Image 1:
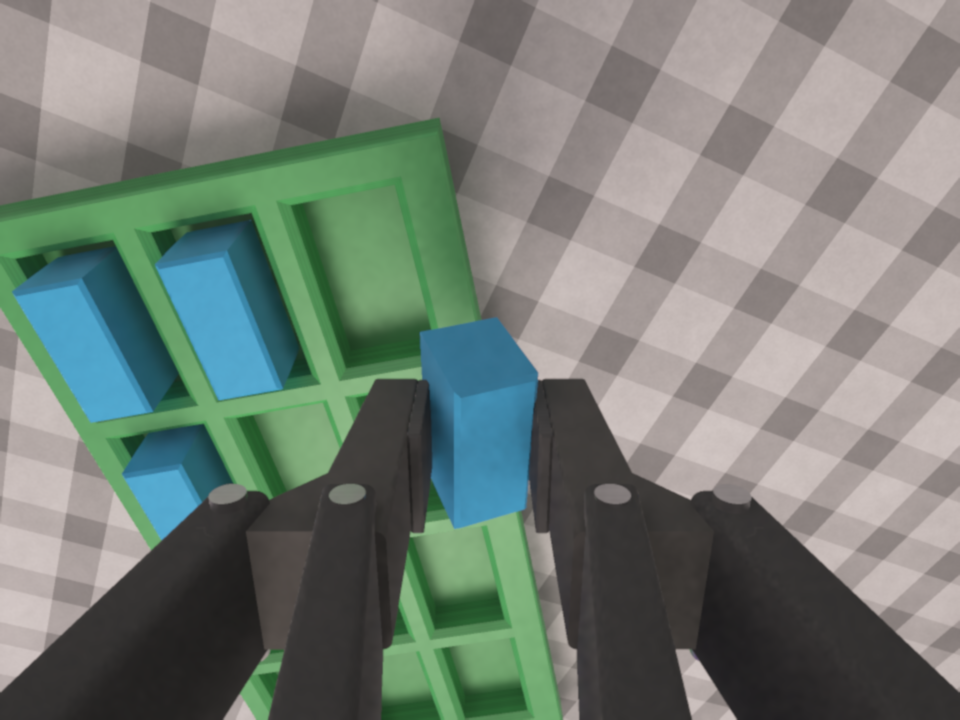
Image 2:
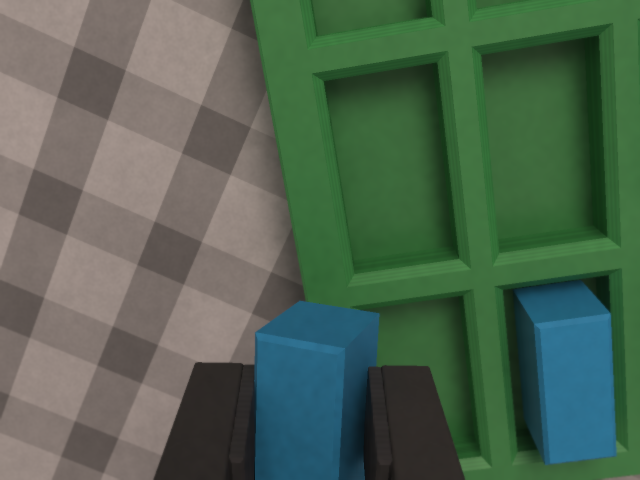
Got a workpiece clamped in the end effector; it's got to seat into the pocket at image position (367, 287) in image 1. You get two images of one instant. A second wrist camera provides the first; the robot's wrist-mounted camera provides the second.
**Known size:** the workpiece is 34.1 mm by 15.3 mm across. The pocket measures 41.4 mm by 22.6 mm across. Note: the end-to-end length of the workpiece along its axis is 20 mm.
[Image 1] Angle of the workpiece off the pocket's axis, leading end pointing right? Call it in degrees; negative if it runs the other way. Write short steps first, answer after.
Leading end at [457, 392]
20 mm back along its center line: [494, 457]
If it were straight, that would be at [457, 454]
The difference has a component of 38.4 px right
At about 5.54 px/mm, that's 38.4 / 5.54 = 6.9 mm
Its tail end leans asin(6.9 / 20) = 20° that way, so its leading end points left
Final answer: -20
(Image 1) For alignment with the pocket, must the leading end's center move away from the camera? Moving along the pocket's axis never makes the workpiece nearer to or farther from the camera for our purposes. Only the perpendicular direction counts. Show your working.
Image 1: leading end at [457, 392], pocket at [367, 287]
Image 2: leading end at [336, 392], pocket at [423, 390]
Let g be the gap along the axis, d the offset away from image 1's camera, and s the offset to the right in image 1
s ≈ 21.6 mm
In image 1 it looks 15.5 mm out along the axis: 0.43 g + 0.89 d - 0.15 s = 15.5
In image 2 it looks -2.7 mm out along the axis: 0.51 g - 0.79 d - 0.35 s = -2.7
Solving: g = 24.1 mm, d = 9.4 mm
Final answer: no
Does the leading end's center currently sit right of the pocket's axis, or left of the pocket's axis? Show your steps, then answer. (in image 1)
Leading end at [457, 392], pocket at [367, 287]
Gap along the axis ≈ 23.7 mm
Pushed straight in, it lands at [457, 336]
Its miss has a component of 95.2 px right
Scale that way ≈ 4.4 px/mm
Offset = 95.2 / 4.4 = 21.6 mm
Final answer: right
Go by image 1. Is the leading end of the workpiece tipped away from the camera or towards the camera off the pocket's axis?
towards
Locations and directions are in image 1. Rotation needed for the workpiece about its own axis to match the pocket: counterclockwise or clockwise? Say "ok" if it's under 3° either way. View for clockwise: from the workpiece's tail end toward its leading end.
counterclockwise
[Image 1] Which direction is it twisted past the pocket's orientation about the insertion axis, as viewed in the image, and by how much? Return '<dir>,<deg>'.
clockwise,11
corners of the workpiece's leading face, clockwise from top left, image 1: [423, 332], [490, 319], [486, 442], [427, 457]
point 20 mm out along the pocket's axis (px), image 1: [355, 329]
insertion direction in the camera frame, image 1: [-0.03, -0.51, 0.86]
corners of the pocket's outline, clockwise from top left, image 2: [360, 313], [464, 299], [482, 461], [386, 473]
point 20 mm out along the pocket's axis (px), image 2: [435, 442]
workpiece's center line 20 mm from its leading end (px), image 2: [294, 440]
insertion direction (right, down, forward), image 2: [0.03, -0.31, 0.95]
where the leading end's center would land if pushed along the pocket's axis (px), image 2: [336, 336]
